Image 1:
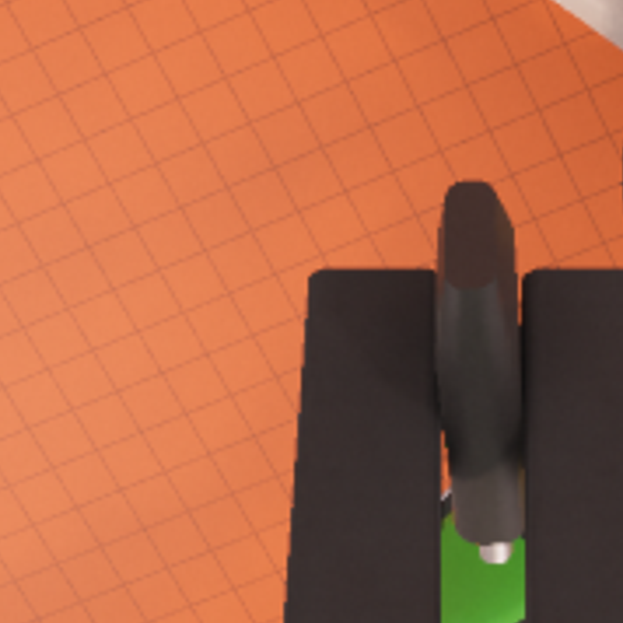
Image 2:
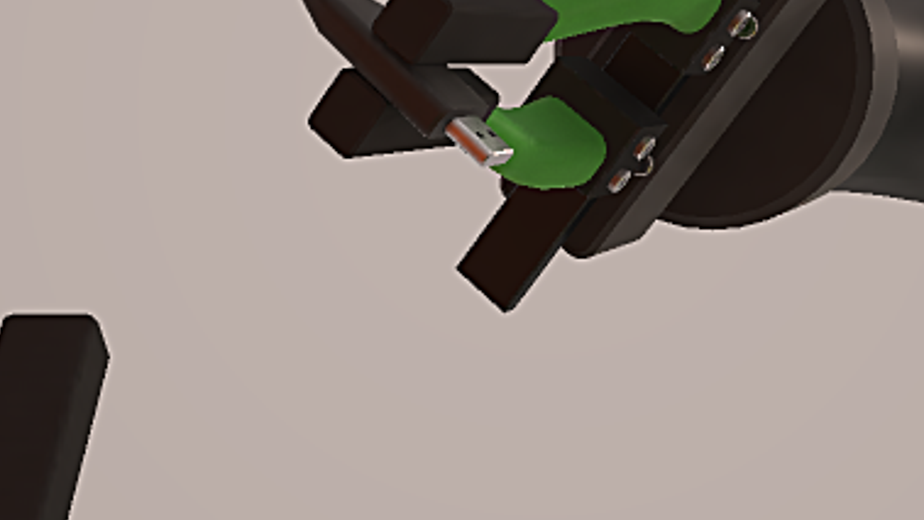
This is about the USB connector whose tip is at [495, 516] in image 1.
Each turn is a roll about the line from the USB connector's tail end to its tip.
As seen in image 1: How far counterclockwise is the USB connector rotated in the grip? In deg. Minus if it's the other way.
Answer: 0.0
